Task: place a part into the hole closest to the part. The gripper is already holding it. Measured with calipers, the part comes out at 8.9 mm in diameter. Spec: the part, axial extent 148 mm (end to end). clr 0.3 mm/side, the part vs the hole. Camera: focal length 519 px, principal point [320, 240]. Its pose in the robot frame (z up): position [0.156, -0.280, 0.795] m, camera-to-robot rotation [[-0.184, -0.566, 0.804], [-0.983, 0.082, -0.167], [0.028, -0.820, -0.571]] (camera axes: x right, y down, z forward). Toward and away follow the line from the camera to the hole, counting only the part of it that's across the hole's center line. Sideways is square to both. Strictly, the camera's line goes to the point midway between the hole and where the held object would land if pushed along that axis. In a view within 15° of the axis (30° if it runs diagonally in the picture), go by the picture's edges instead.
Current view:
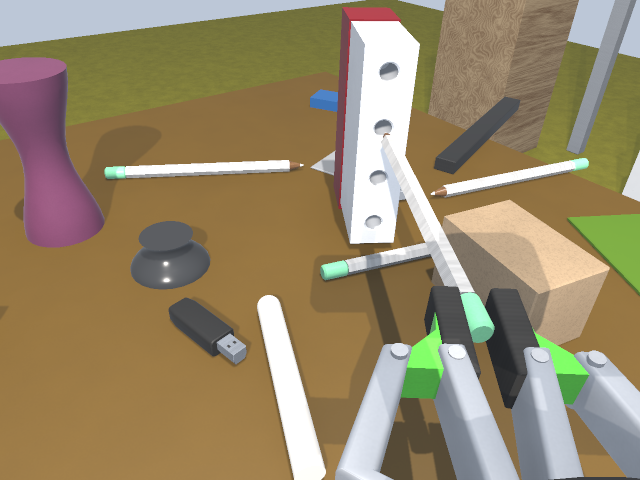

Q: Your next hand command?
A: It's lined up and straight, so guide it straight in.

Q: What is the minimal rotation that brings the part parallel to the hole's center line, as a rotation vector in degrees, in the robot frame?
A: [0, 0, 0]

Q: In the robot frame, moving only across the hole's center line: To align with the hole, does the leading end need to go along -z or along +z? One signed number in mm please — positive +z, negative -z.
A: 0.2

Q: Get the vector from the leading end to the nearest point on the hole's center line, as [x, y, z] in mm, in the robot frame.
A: [0.0, 0.0, 0.2]
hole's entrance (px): [383, 129]
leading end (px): [385, 133]
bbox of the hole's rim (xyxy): [374, 120, 392, 137]
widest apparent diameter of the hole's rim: 18 px
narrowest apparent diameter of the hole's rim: 16 px
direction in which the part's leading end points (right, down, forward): [-0.09, -0.57, 0.82]
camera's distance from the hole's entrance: 28.6 cm
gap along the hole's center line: 4.4 mm
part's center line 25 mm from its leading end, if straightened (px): [394, 153]
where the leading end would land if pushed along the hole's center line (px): [383, 129]
